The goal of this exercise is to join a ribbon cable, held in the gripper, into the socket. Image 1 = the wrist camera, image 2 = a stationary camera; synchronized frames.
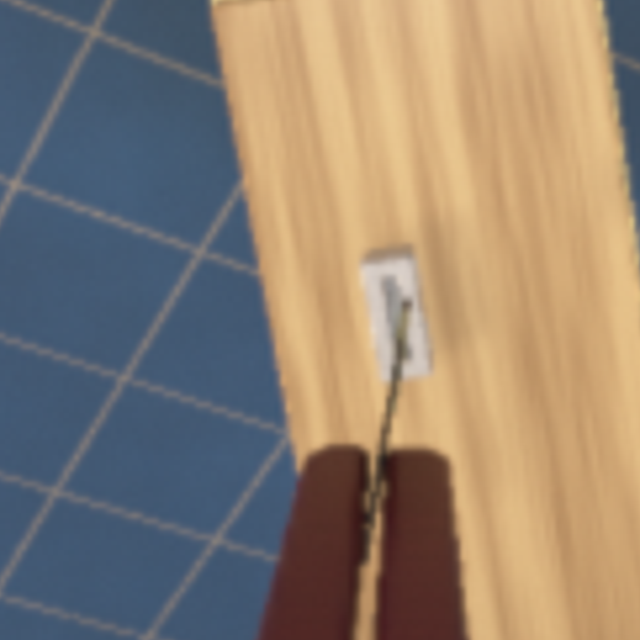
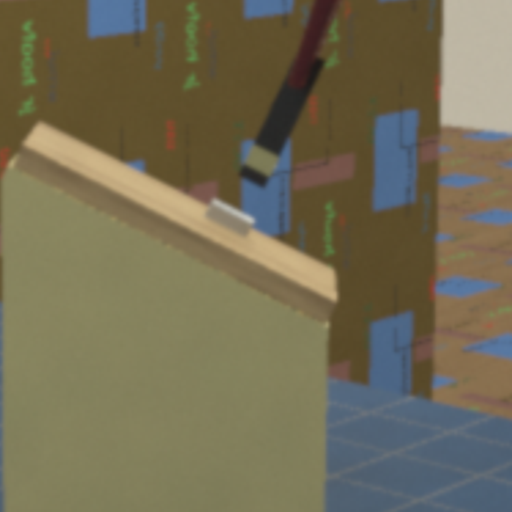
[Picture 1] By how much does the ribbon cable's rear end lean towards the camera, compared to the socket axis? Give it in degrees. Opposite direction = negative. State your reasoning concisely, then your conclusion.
If it were straight, the ribbon cable would be seen about 17° from end-on
It's seen about 19° from end-on
Its rear end leans 19 - 17 = 2° away from the camera, so its leading end points towards the camera
=> -2
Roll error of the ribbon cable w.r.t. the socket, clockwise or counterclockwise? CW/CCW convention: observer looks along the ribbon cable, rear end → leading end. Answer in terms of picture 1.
Clockwise
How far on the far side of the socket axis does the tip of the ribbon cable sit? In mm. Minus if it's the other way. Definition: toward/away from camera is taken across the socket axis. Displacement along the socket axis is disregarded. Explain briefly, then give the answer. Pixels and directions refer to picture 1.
Picture 1: leading end at (402, 339), socket at (396, 320)
Picture 2: leading end at (251, 182), socket at (233, 210)
Let g be the gap along the axis, d the offset away from picture 1's camera, and s the offset to the right in picture 1
s ≈ 0.8 mm
In picture 1 it looks 1.8 mm out along the axis: 0.29 g + 0.96 d - 0.01 s = 1.8
In picture 2 it looks 9.5 mm out along the axis: 0.98 g + 0.04 d - 0.18 s = 9.5
Solving: g = 9.9 mm, d = -1.1 mm
=> -1.1
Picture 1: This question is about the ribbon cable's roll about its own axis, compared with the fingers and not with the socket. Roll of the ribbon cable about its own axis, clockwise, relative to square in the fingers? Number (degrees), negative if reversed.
7
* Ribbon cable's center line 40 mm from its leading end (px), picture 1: (372, 510)
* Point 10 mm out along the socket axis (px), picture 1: (393, 349)
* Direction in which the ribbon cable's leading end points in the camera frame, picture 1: [0.03, -0.21, 0.98]
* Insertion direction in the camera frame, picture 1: [0.00, -0.18, 0.98]
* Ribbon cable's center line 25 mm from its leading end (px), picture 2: (289, 103)
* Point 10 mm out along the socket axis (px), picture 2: (249, 179)
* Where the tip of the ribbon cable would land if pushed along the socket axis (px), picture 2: (235, 212)
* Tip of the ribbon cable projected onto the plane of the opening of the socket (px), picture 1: (405, 311)
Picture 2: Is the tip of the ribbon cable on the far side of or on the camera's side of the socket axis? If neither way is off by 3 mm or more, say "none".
none
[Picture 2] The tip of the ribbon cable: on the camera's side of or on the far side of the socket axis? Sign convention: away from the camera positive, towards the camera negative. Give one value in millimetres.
-1.0
